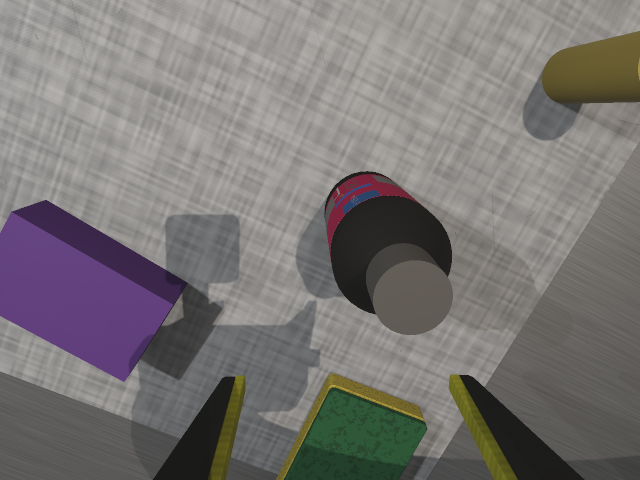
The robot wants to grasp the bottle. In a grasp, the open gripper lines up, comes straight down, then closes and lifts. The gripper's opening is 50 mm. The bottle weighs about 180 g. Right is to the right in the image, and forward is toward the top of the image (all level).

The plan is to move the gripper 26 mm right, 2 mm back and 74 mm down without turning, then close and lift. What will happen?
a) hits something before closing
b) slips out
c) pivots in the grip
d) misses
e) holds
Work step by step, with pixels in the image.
Open fingertips: (336, 283) and (460, 283)
Their height above the table: 119 mm
Way in: clear.
The fingers overlap it by 24 mm from their tips.
Width at the pads: 28 mm
Once gripped, the pads press on it about 5° from head-on.
Weight: about 180 g
Center of mass: (379, 236), 3 mm horizontally from the middle of where it's gripped
The pads can hold that.
Answer: e
